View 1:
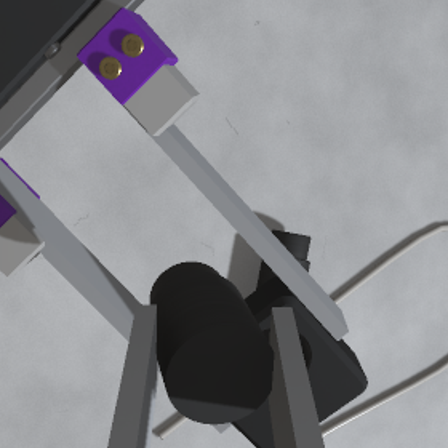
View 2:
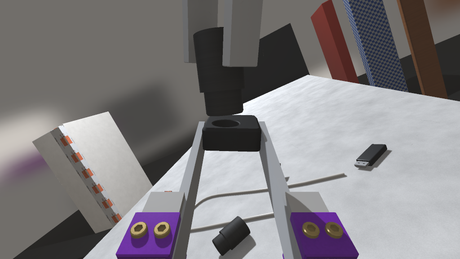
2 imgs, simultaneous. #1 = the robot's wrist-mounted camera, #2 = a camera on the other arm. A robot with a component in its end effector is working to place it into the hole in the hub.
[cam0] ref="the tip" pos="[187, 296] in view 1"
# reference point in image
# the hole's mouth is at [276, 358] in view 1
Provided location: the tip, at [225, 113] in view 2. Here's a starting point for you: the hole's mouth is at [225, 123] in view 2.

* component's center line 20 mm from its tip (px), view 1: [203, 333]
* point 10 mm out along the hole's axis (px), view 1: [280, 376]
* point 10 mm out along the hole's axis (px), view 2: [225, 109]
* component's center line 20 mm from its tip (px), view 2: [221, 74]
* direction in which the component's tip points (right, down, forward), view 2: [0.10, 0.98, 0.20]
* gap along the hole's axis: 0.0159 m
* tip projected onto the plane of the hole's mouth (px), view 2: [224, 141]
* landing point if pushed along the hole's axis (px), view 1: [186, 271]

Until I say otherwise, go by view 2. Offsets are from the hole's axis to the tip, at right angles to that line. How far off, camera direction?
38.0 mm too close to the camera.

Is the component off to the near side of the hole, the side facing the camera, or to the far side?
near

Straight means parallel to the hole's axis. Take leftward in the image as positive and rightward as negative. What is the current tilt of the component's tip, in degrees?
-6°

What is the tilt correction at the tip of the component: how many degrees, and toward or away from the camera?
6° away from the camera

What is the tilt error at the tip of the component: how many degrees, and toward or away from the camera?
6° toward the camera
